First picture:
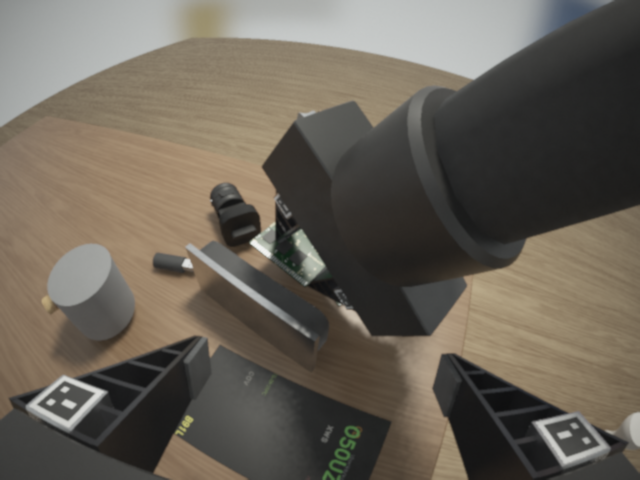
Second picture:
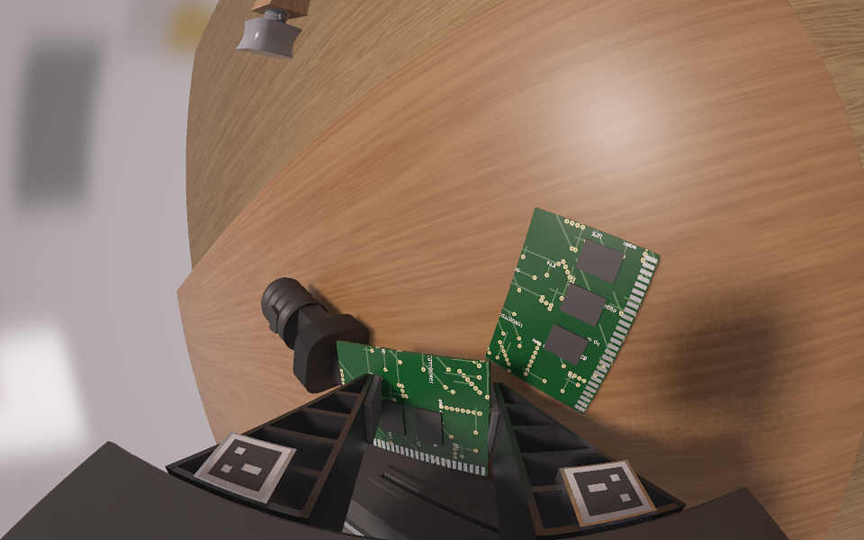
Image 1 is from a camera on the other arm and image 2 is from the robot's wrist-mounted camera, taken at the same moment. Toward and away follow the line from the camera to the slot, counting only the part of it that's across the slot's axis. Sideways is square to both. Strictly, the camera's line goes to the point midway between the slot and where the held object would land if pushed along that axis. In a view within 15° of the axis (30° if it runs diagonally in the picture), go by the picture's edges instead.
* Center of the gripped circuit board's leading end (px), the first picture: (276, 264)
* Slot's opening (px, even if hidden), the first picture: (266, 287)
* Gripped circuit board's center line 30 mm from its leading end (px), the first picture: (300, 242)
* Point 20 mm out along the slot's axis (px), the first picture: (284, 270)
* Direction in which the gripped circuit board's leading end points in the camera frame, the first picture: [-0.58, 0.56, -0.60]
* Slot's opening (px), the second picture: (435, 502)
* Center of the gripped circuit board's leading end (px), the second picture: (413, 456)
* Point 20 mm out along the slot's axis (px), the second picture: (432, 463)
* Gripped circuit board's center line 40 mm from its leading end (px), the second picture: (403, 353)
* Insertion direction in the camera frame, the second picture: [0.06, 0.99, 0.08]
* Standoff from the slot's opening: 19.9 mm
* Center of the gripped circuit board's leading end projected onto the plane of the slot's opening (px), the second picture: (417, 495)
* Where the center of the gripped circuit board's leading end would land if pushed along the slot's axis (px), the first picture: (258, 281)

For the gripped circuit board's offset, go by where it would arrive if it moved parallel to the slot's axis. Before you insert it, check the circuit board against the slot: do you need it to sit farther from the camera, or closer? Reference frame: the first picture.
Closer

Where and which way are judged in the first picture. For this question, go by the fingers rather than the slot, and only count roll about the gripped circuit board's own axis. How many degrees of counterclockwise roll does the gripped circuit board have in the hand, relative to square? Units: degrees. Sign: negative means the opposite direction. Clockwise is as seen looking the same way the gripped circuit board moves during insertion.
-26

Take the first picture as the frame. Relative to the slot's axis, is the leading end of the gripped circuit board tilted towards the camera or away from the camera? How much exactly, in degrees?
0°

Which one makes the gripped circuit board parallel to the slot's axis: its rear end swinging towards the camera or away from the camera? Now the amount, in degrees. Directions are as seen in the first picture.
0°

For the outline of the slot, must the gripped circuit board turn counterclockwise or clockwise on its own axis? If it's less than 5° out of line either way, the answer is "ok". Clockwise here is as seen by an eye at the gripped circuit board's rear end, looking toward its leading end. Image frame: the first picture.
Clockwise
